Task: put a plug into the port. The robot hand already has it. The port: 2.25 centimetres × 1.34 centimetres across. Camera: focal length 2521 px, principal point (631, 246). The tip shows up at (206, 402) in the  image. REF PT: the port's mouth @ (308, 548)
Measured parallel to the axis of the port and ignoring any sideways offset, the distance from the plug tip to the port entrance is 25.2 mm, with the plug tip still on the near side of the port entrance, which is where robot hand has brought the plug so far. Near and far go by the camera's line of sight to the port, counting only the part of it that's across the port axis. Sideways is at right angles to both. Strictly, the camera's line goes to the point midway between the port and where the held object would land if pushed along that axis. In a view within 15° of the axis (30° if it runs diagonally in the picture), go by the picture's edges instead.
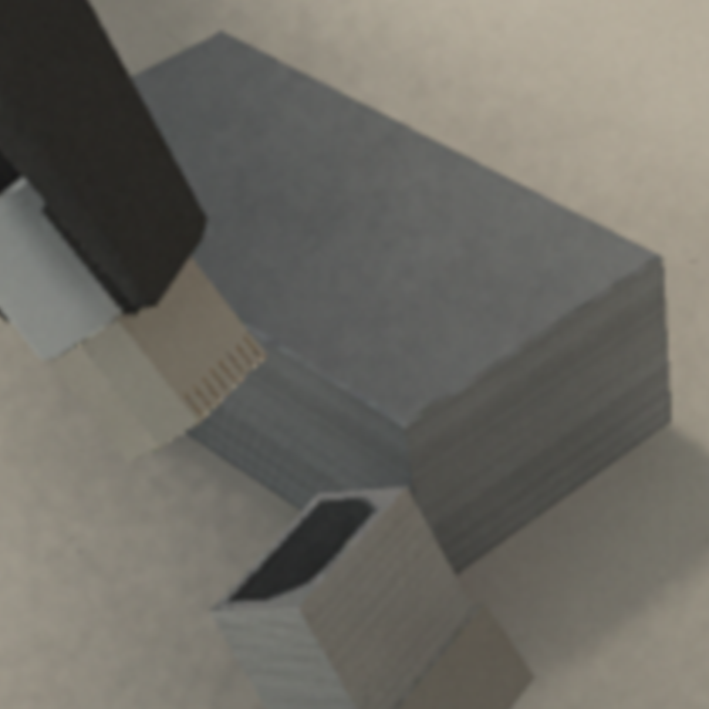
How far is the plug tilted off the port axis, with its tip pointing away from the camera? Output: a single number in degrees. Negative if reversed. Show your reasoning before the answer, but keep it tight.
Tip at (206, 402)
10 mm back along its center line: (159, 343)
If it were straight, that would be at (170, 339)
The difference has a component of 4.3 px away from the camera
At about 2.37 px/mm, that's 4.3 / 2.37 = 1.8 mm
Its rear end leans asin(1.8 / 10) = 10° that way, so its tip points towards the camera
Final answer: -10

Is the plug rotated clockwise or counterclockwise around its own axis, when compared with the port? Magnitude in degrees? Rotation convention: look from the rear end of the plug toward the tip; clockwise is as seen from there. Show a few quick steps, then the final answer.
Across its tip, its midline runs from (155, 451) to (254, 356)
Matched to the port, that would run from (155, 451) to (254, 355)
So it's rolled about 1° counterclockwise
Final answer: 1° counterclockwise

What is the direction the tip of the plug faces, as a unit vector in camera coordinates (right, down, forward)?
[0.58, 0.79, 0.21]

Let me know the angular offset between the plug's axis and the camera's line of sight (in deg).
81

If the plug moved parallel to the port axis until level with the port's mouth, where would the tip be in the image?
(293, 554)

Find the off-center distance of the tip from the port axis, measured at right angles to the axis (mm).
2.4

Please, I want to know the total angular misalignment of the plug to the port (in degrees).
13
